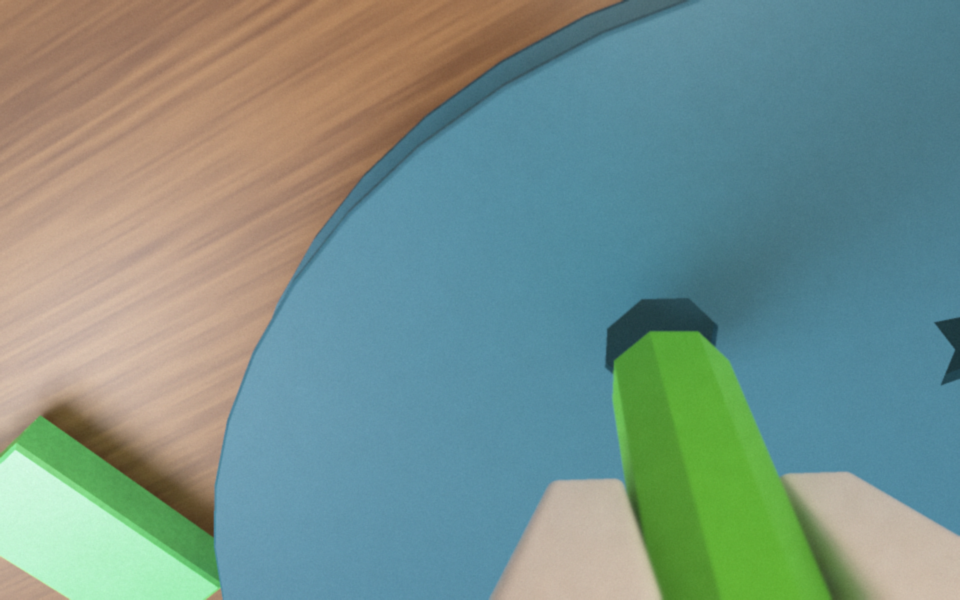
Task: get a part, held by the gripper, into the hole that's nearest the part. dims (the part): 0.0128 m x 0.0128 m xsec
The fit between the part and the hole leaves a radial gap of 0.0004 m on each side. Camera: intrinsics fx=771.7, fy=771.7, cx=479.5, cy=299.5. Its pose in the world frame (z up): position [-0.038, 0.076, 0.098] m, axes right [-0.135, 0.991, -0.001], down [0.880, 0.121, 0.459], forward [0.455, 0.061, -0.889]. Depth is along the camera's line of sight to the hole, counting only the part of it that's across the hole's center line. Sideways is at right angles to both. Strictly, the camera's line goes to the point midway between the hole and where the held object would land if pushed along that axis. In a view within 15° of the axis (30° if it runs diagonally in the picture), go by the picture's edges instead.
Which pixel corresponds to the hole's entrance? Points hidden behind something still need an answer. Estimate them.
(660, 347)
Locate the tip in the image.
(669, 380)
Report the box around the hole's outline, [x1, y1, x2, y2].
[605, 298, 717, 392]
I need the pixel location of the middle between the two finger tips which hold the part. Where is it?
(695, 503)
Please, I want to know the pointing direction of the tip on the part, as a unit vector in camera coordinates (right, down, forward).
[0.07, -0.45, 0.89]
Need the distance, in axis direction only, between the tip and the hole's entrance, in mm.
8 mm
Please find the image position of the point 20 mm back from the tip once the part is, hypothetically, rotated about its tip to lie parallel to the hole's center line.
(717, 500)
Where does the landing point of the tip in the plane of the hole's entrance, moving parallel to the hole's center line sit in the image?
(655, 344)
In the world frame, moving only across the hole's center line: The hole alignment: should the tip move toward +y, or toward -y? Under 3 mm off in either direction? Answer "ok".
ok
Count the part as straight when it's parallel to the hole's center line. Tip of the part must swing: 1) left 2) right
1
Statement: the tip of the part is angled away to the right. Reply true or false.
true
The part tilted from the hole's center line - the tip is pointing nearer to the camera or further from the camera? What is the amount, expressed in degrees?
Further, 2°
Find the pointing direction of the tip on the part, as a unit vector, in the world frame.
[0.00, 0.07, -1.00]
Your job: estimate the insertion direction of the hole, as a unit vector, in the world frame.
[0.00, 0.00, -1.00]
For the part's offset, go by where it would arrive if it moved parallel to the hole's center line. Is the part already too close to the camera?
Yes
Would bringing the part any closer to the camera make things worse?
Yes
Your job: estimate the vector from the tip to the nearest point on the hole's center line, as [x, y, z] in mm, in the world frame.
[0.3, 0.8, 0.0]
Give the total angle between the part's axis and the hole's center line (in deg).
4°
